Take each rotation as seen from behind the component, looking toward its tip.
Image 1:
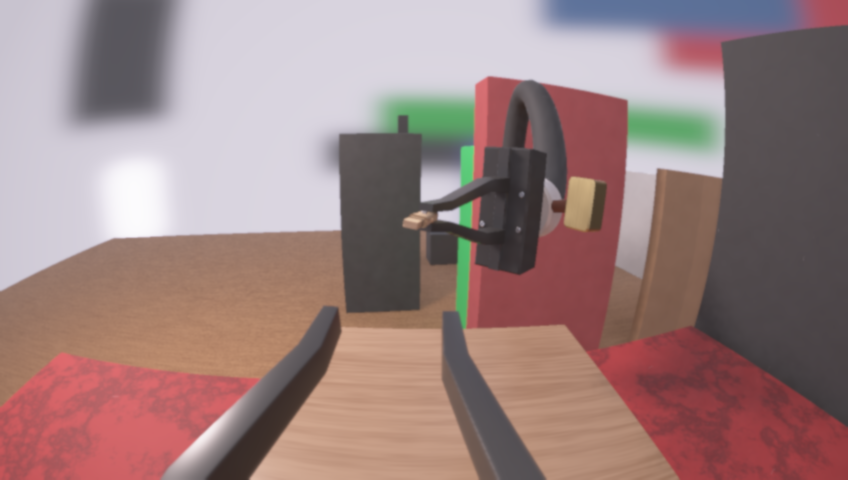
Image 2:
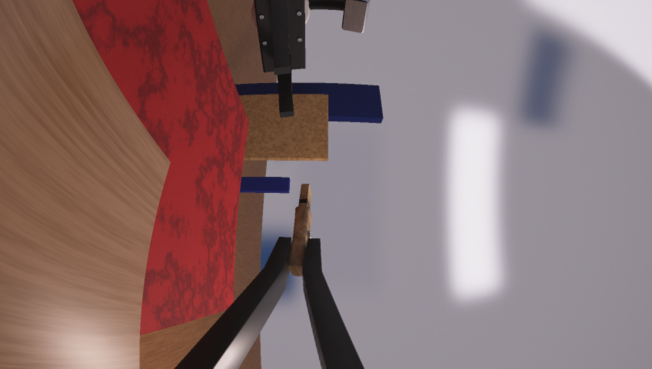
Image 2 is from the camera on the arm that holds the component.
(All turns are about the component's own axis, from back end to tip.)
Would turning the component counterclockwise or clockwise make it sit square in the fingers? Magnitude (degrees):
Clockwise, 7°
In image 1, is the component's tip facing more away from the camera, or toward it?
Toward
